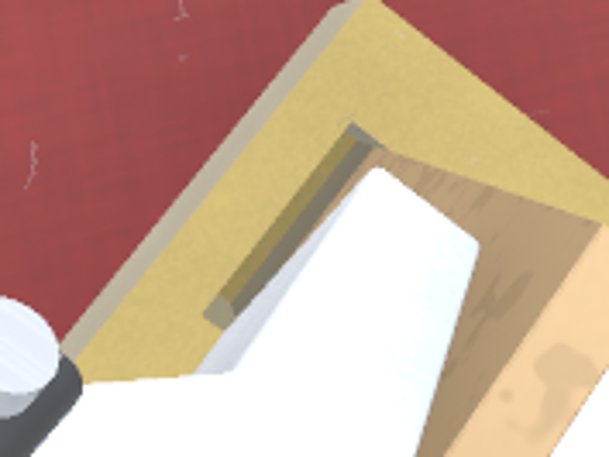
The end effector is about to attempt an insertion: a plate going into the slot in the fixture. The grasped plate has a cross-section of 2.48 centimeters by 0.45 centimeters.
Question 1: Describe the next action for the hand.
It's lined up and straight, so push it straight in.

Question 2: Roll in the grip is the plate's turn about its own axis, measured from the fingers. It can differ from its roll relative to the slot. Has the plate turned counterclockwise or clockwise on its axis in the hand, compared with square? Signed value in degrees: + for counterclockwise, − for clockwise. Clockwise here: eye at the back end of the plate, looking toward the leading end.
0.0

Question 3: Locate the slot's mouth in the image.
(299, 231)

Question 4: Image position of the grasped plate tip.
(314, 260)

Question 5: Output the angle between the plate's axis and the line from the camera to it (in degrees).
8.4°

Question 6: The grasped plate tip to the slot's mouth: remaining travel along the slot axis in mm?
Can't tell exactly from nearly end-on: about 12 to 32 mm. A side view would settle it.

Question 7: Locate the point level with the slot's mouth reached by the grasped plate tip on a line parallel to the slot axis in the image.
(295, 237)
